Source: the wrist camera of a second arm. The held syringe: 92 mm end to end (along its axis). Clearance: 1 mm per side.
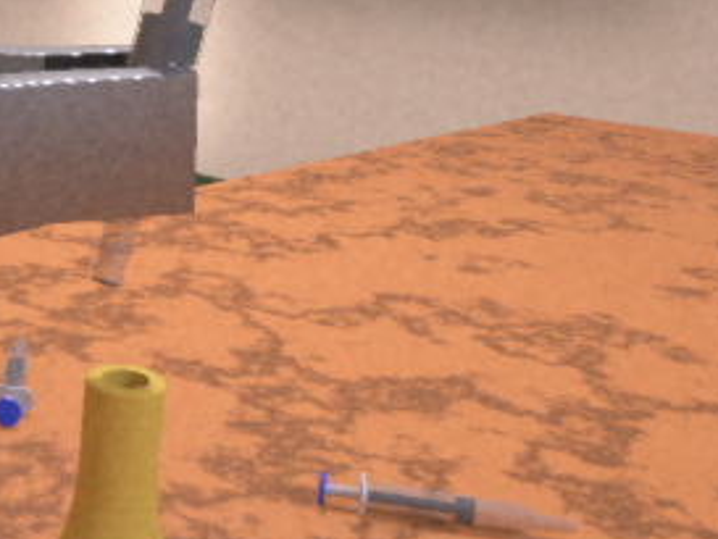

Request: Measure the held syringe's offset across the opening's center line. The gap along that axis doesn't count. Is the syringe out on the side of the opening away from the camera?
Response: Yes
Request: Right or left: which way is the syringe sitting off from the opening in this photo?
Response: left
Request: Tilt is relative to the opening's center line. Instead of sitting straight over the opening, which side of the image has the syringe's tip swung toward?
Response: Left
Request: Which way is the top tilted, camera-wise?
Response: Away from the camera.
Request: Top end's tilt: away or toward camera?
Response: away
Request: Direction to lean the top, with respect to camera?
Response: Toward the camera.
